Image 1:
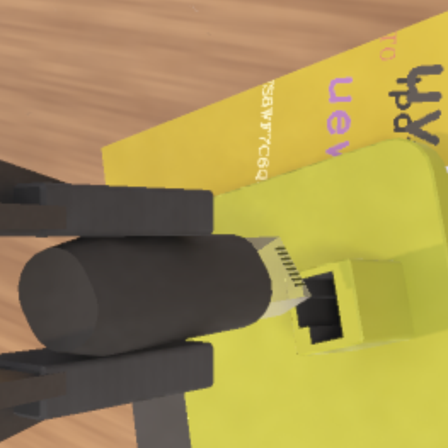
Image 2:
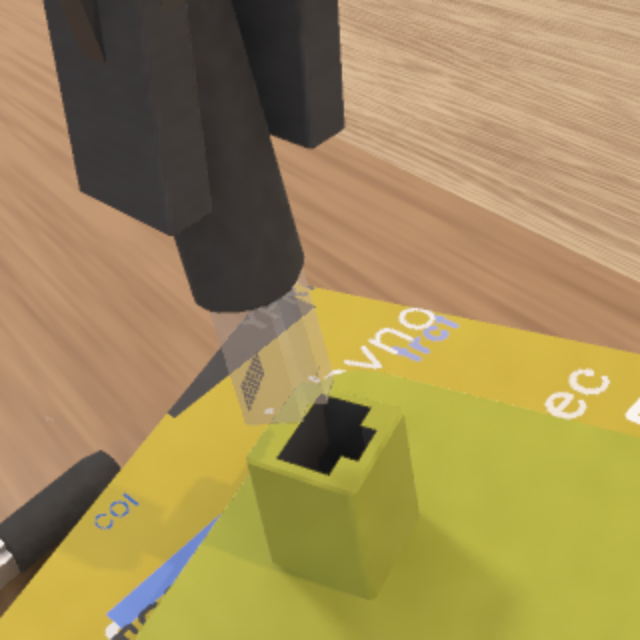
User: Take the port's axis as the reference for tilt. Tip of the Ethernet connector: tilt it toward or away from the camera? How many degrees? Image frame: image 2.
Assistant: Away, 10.0°
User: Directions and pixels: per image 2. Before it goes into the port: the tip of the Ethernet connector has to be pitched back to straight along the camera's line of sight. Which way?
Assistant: Away from the lens
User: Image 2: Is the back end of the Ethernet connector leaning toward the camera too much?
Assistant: No
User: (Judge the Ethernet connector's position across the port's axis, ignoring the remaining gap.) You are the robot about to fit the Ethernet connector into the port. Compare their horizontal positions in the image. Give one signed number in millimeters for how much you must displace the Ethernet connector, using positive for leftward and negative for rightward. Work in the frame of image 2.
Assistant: -4 mm
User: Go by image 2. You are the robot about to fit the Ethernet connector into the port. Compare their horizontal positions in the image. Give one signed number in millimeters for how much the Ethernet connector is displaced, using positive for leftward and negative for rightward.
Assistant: +4 mm
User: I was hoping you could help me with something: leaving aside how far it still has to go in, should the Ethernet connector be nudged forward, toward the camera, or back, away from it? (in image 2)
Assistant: back
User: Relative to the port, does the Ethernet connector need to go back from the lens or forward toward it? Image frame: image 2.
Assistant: Back from the lens, 4 mm.
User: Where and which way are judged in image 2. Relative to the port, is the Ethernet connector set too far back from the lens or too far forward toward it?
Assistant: Too far forward toward the lens, 4 mm.
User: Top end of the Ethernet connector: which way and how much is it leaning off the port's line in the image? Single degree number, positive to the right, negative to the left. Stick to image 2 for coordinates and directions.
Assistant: -4.1°
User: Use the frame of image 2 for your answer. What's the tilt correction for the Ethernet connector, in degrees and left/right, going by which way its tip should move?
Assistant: 4.1° left
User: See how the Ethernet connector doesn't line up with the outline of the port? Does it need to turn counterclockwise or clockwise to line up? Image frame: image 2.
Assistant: clockwise
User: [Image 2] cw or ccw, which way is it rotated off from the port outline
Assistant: ccw
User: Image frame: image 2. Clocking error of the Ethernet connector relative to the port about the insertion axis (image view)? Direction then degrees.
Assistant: CCW 17.9 deg
